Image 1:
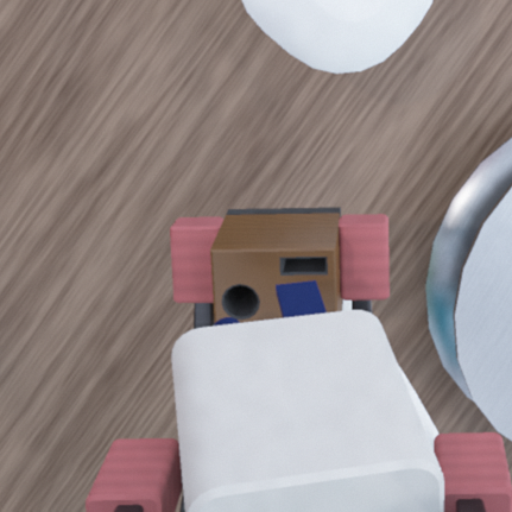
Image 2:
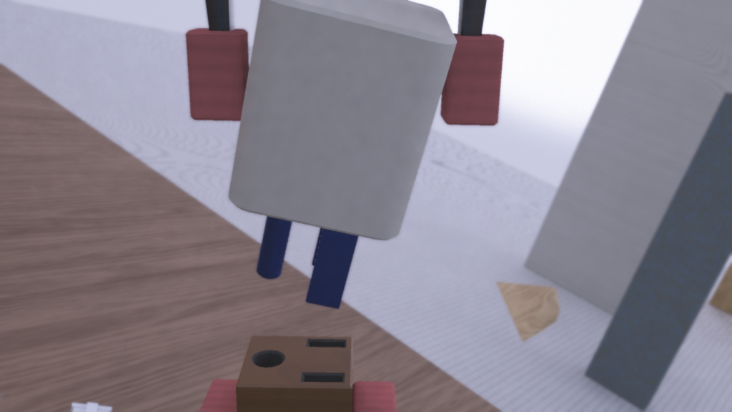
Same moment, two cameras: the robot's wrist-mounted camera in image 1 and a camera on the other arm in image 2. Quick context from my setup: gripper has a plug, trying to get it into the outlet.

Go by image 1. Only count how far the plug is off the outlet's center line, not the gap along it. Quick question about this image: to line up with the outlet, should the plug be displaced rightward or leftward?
It should be displaced rightward.
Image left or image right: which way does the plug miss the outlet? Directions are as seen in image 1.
Image left
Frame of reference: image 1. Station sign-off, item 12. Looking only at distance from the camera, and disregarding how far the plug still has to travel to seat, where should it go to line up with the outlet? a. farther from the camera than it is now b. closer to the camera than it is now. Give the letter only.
a
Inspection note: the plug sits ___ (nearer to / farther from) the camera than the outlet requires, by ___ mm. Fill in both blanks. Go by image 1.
Nearer to, 2 mm
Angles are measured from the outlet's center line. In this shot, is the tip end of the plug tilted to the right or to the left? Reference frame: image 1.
It's tilted to the left.
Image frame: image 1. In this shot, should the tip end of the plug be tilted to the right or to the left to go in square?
It should be tilted to the right.
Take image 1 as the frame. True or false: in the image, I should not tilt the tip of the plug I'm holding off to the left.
True
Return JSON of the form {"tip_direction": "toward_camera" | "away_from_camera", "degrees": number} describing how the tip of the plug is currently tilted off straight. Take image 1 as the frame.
{"tip_direction": "toward_camera", "degrees": 5}
